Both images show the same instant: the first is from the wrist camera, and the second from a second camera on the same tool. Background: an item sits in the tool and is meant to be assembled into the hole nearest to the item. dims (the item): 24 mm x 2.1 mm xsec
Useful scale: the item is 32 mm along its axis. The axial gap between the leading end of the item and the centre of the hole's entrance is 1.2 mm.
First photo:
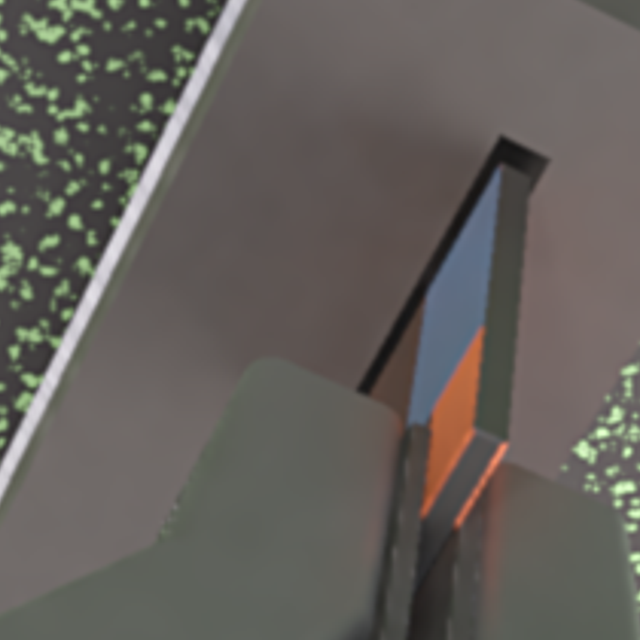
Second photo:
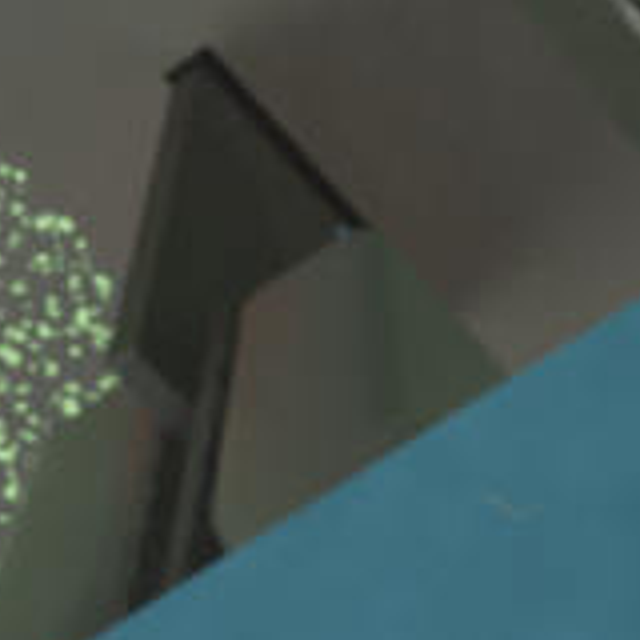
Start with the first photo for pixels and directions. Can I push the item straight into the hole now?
Yes. It's lined up and straight, so push it straight in.
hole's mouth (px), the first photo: (436, 302)
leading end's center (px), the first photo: (432, 316)
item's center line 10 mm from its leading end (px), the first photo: (421, 394)
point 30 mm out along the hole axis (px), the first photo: (400, 564)
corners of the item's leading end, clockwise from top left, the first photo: (501, 161), (531, 176), (368, 459), (339, 447)
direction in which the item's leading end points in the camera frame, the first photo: [-0.01, -0.52, 0.85]
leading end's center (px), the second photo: (312, 212)
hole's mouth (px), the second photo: (317, 207)
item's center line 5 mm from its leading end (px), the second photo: (307, 253)
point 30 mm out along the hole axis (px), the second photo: (279, 484)
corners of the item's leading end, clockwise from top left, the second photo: (173, 82), (200, 64), (443, 335), (417, 351)
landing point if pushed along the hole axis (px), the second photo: (313, 203)
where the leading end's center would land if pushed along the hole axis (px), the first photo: (433, 307)
